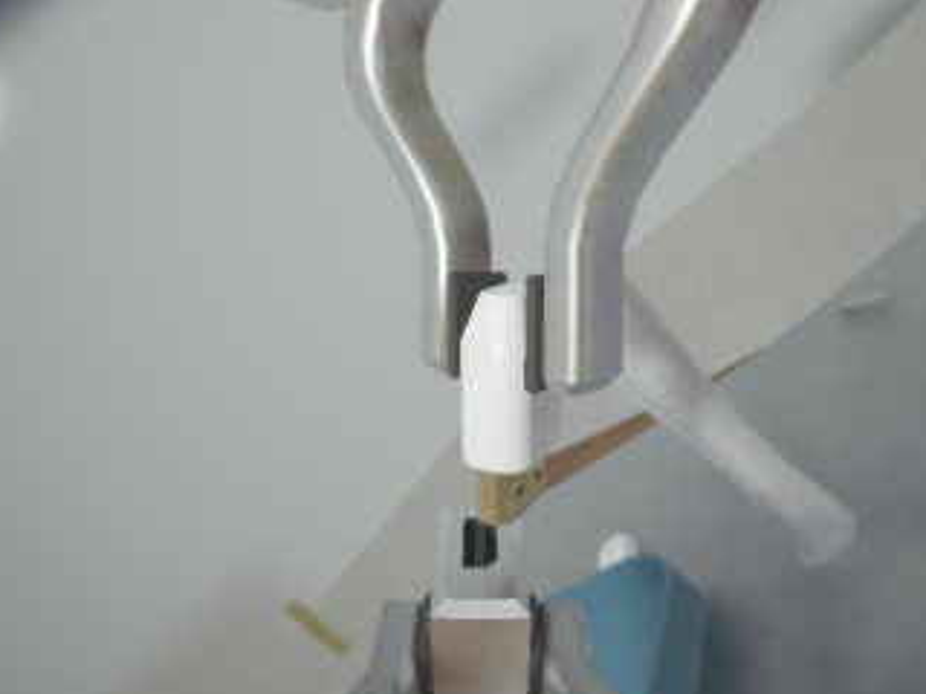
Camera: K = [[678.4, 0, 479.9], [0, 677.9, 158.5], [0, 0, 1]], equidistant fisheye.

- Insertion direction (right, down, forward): [0.00, 1.00, 0.03]
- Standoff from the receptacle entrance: 8.0 mm
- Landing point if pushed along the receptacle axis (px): (514, 549)
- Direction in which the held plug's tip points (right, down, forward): [0.01, 1.00, -0.03]
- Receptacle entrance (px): (480, 541)
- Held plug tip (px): (515, 505)
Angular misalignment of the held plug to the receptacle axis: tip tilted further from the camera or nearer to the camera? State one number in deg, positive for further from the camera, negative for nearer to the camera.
-3
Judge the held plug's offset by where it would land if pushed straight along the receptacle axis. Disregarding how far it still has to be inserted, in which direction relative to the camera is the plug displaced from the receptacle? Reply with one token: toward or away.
toward
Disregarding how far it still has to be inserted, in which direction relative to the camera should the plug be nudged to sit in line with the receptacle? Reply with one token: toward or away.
away
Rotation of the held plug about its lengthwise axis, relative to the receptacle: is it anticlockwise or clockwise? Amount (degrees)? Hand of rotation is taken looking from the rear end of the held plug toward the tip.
28 deg clockwise
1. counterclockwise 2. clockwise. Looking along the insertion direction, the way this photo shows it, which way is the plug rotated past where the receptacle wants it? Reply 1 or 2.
2
